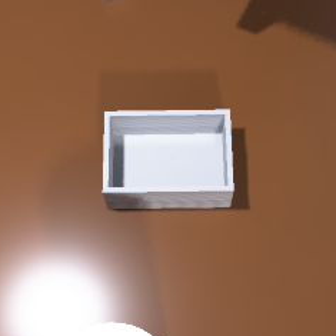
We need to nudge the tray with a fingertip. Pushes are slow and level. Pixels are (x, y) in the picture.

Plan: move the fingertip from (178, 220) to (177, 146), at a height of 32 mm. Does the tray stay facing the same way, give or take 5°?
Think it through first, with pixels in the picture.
In the picture, it goes mostly up.
The center of mass is at (168, 162). Projected to the push's height, it's at (167, 152).
The push's line passes right of the center of mass.
Pushing up, right of the center of mass, turns it counterclockwise.
Answer: No
